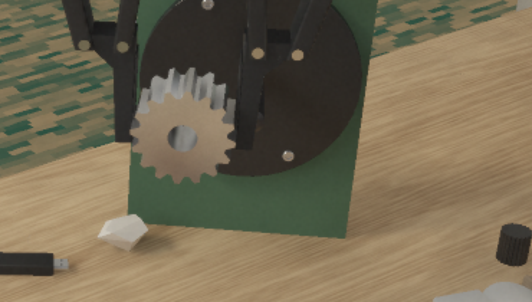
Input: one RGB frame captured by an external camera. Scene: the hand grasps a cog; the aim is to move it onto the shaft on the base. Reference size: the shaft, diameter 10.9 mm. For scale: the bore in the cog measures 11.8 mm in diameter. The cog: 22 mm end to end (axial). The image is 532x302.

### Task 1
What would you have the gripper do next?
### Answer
Move the cog 0.027 m to the right and 0.018 m away from the viewer. Then slide it straight on.
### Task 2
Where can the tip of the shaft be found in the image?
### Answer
[251, 123]
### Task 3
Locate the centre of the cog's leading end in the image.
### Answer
[186, 113]
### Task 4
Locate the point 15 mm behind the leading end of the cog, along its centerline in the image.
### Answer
[183, 130]
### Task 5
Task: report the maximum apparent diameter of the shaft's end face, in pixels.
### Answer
17 px
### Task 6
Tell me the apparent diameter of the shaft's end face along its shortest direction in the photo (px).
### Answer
15 px
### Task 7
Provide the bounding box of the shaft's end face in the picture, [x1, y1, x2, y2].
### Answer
[243, 116, 259, 130]
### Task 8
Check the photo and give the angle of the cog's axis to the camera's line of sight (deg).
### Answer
27°
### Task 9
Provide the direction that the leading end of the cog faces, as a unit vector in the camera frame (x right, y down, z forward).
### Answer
[0.21, -0.50, 0.84]
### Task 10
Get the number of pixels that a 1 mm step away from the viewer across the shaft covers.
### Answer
2.1
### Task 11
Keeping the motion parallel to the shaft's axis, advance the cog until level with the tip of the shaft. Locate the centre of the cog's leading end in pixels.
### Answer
[189, 82]
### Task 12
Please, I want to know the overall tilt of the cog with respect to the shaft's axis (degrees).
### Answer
2°
